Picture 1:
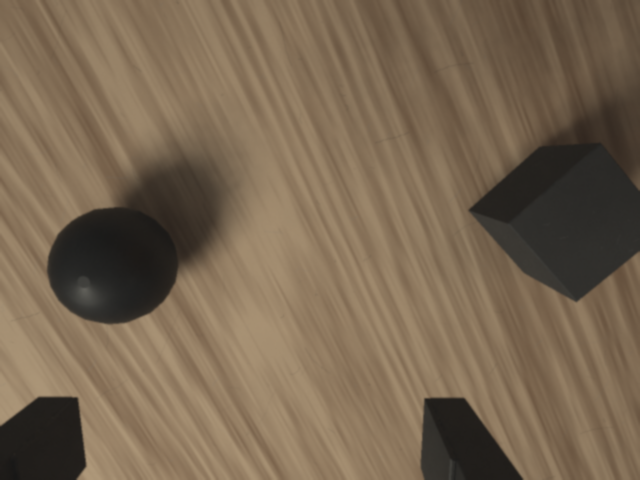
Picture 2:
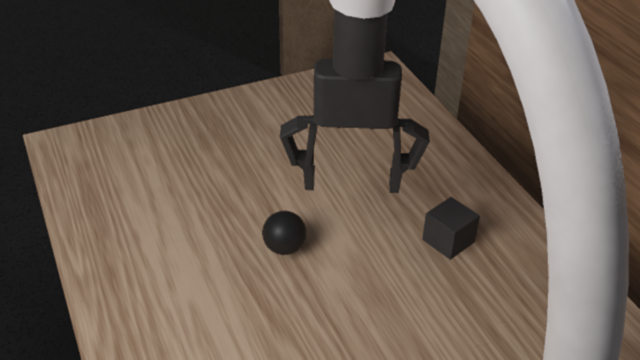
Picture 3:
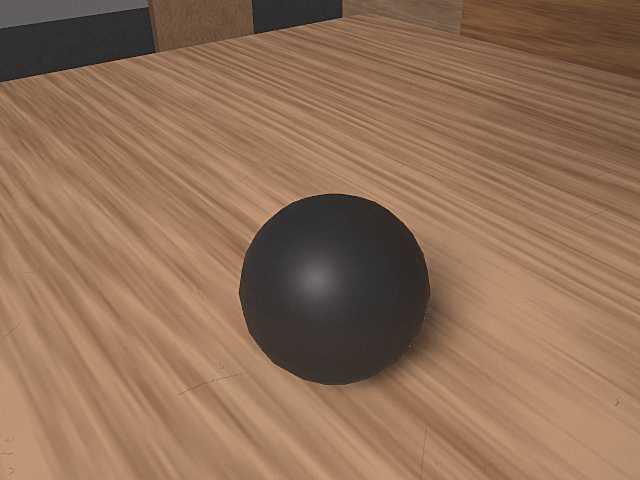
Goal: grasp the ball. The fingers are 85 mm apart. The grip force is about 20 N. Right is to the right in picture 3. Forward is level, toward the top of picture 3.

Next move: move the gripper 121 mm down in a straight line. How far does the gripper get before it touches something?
About 100 mm
